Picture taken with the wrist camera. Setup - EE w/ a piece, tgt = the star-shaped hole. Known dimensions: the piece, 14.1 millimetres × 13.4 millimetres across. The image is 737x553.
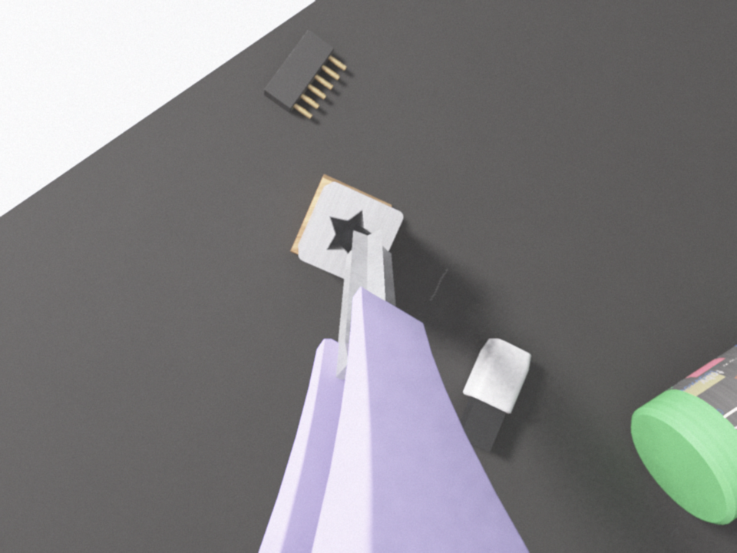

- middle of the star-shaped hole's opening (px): [351, 235]
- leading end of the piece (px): [368, 247]
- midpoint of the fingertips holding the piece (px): [369, 333]
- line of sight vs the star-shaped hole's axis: 5.6°
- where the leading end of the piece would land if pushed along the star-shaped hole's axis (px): [364, 245]
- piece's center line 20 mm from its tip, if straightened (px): [376, 252]
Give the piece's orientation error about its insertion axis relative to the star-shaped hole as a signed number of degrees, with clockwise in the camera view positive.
7.8°
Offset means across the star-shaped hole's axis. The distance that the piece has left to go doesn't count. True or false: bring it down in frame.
False
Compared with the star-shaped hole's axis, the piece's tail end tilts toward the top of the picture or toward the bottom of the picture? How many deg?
down, 15.0°
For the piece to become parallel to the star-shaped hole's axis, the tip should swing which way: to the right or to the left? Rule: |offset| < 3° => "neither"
left
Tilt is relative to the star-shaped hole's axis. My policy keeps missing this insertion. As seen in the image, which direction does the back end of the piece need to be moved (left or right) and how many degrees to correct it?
Right, 6.1 degrees
